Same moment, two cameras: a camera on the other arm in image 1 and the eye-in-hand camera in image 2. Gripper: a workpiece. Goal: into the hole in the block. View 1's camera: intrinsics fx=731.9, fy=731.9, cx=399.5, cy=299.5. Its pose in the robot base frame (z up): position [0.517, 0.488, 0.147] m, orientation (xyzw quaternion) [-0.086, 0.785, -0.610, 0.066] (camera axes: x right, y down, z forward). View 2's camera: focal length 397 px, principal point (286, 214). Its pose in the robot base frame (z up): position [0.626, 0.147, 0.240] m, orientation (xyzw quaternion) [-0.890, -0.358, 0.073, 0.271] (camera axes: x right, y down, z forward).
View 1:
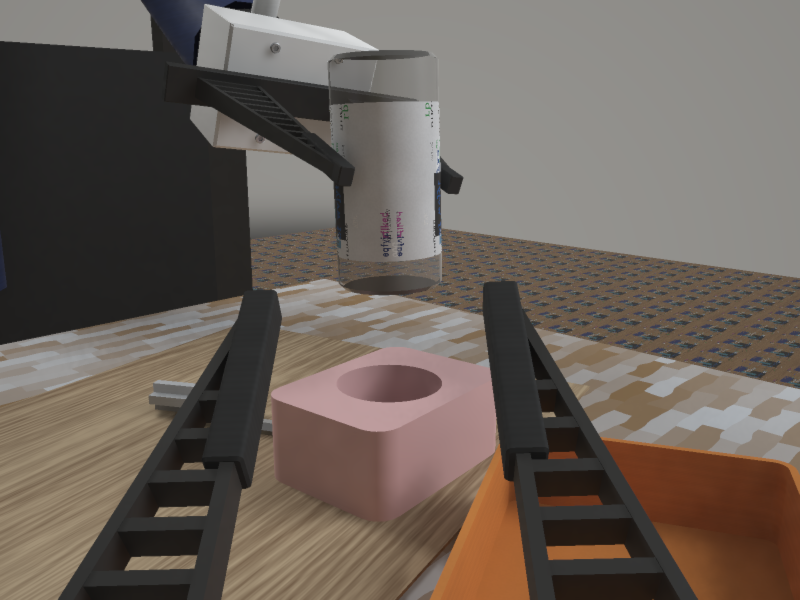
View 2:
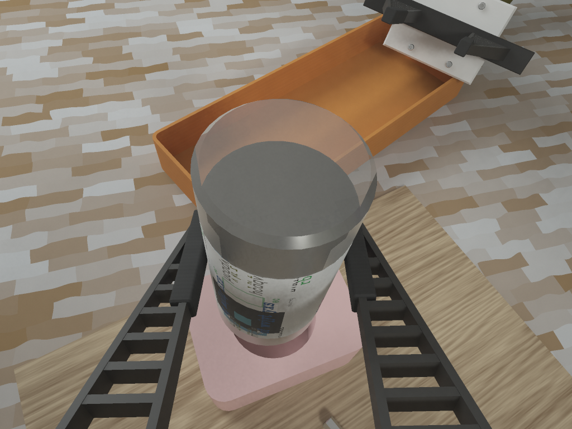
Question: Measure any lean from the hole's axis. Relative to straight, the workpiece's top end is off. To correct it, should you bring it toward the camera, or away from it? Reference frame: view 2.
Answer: away
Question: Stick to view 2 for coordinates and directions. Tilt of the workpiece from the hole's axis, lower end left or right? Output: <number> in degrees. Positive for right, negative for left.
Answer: -1.2
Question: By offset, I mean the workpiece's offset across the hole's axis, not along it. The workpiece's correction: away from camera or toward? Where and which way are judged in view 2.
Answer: Away from the camera.
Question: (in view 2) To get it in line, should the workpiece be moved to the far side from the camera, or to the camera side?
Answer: To the far side from the camera, 5.6 mm.
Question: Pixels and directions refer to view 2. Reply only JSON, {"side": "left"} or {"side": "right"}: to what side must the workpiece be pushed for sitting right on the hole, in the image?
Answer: {"side": "right"}
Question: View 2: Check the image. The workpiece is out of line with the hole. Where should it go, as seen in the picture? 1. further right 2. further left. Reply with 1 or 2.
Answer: 1
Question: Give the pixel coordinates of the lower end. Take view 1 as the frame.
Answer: (390, 284)
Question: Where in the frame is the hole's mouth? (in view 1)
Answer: (389, 382)
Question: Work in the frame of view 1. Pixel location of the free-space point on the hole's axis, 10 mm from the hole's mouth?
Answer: (389, 360)
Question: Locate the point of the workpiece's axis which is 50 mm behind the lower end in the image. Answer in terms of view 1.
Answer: (386, 164)
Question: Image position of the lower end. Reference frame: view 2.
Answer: (267, 294)
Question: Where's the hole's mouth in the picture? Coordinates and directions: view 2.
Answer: (273, 313)
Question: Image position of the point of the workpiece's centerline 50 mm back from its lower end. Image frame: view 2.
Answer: (274, 242)
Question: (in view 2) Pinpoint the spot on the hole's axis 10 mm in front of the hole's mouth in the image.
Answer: (273, 307)
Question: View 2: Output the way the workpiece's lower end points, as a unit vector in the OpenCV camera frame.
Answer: [-0.08, 0.51, 0.86]
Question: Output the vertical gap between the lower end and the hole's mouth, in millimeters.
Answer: 41.3 mm
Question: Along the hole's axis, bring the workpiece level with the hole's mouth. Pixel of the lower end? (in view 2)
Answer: (265, 323)
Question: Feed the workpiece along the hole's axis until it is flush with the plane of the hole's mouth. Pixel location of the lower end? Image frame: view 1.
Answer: (390, 376)
